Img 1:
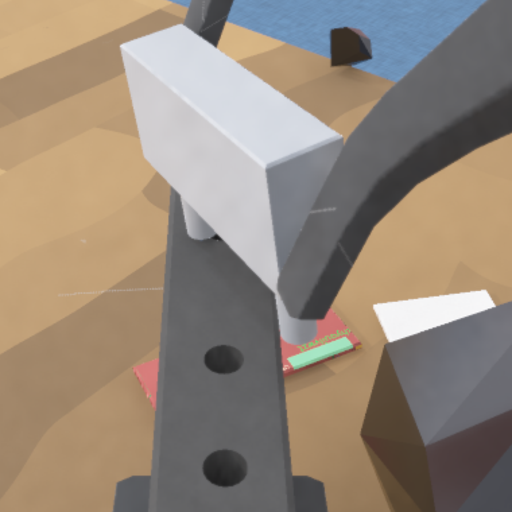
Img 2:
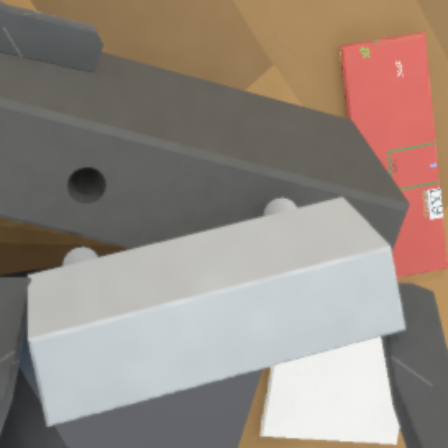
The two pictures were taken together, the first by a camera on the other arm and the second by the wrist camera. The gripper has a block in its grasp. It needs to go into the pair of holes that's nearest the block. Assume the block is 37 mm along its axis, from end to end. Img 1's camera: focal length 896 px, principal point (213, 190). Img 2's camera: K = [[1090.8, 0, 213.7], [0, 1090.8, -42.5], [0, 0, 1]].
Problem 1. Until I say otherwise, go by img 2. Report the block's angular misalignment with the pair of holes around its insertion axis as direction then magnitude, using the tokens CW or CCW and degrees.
CCW 28
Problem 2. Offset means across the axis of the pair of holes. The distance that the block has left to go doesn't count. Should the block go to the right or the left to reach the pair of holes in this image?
The right
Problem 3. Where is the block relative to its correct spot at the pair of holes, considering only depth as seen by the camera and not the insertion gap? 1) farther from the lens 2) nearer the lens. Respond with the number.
1
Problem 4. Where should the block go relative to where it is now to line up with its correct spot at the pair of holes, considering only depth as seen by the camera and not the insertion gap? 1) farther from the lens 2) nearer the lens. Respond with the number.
2
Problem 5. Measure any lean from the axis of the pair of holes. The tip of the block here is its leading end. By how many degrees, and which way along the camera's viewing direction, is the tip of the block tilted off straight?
7° away from the camera
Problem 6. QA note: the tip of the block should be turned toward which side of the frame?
Right
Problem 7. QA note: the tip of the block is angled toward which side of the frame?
Left
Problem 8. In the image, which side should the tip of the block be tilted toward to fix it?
Right
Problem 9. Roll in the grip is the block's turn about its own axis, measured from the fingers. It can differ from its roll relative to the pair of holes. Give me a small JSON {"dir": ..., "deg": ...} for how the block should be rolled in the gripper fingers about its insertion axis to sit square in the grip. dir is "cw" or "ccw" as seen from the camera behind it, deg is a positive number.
{"dir": "cw", "deg": 12}
